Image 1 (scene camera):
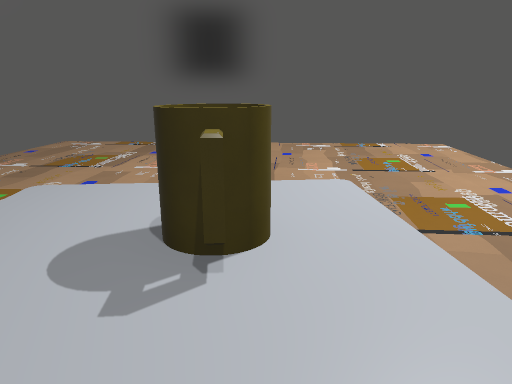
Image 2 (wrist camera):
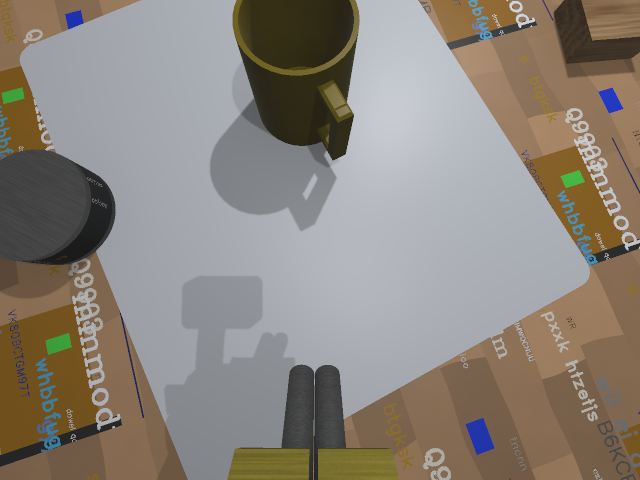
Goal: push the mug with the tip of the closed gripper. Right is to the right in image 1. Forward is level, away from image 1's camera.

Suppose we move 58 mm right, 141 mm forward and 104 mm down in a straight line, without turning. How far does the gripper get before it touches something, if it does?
About 175 mm
